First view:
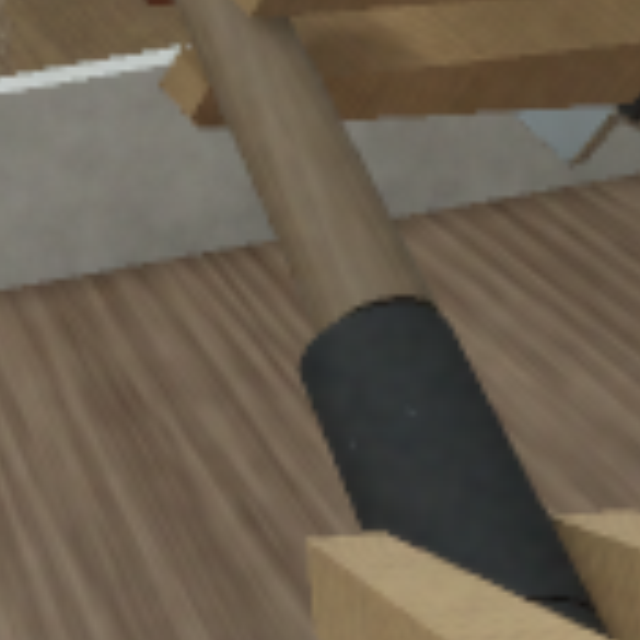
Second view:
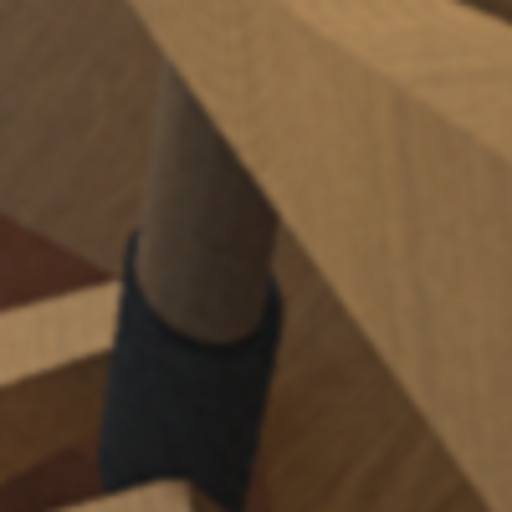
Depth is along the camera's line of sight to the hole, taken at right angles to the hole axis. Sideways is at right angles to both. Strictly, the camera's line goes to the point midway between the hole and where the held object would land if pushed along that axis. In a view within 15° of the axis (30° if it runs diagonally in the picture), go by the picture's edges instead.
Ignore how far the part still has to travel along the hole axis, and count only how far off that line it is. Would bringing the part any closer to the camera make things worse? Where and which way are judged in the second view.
Yes
